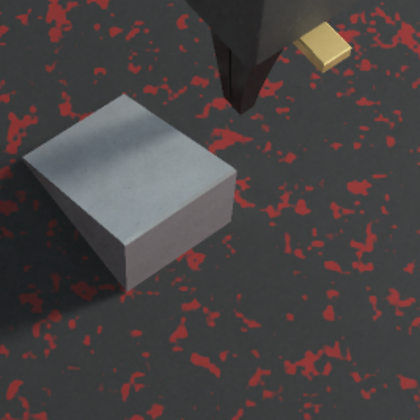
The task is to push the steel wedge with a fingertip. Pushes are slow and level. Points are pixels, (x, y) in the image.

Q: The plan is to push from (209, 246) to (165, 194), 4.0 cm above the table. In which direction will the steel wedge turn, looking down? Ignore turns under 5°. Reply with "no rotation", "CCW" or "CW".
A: no rotation
